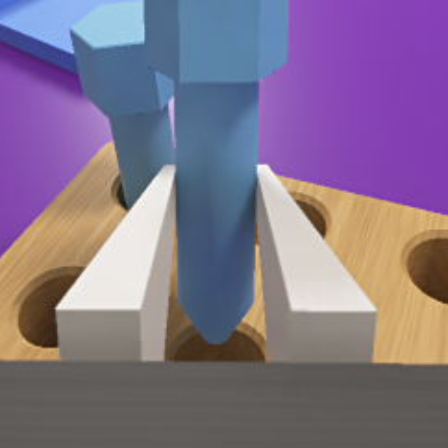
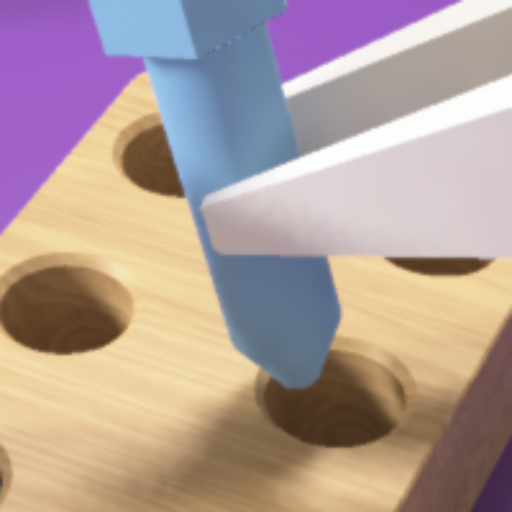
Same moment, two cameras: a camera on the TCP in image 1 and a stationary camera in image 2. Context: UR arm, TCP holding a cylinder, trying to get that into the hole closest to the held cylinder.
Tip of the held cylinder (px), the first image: (215, 335)
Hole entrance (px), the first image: (217, 365)
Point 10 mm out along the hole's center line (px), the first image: (214, 341)
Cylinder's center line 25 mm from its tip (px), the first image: (216, 251)
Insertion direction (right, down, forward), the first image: [0.08, 0.85, 0.53]
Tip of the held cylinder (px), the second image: (300, 376)
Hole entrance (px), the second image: (335, 390)
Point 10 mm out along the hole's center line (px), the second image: (339, 348)
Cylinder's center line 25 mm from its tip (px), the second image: (267, 262)
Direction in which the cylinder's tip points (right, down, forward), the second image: [0.27, 0.72, 0.64]
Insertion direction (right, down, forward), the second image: [0.01, 0.68, 0.73]
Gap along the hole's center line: 3.5 mm
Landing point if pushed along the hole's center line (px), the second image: (299, 390)
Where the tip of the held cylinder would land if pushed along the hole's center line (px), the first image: (216, 343)

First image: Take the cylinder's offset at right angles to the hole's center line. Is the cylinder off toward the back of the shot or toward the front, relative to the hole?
Toward the back

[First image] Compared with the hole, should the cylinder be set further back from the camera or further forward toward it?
Further forward

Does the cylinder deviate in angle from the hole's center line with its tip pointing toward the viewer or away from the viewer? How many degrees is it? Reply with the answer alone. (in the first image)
Toward, 15°

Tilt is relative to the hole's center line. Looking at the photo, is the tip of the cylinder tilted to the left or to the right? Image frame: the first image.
To the left.

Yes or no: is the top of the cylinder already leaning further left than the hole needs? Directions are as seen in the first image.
no

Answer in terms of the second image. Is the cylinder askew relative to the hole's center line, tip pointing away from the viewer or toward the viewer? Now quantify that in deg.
Toward, 3°

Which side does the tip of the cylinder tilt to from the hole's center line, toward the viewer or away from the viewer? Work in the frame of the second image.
Toward

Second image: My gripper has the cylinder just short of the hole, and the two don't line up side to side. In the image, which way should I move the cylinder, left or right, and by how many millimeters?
Right, 6.3 mm

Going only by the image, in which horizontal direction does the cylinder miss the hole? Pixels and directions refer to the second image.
Leftward

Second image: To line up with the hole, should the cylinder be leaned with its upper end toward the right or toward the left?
Its upper end should be leaned toward the right.

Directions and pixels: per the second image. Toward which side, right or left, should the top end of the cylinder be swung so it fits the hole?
right
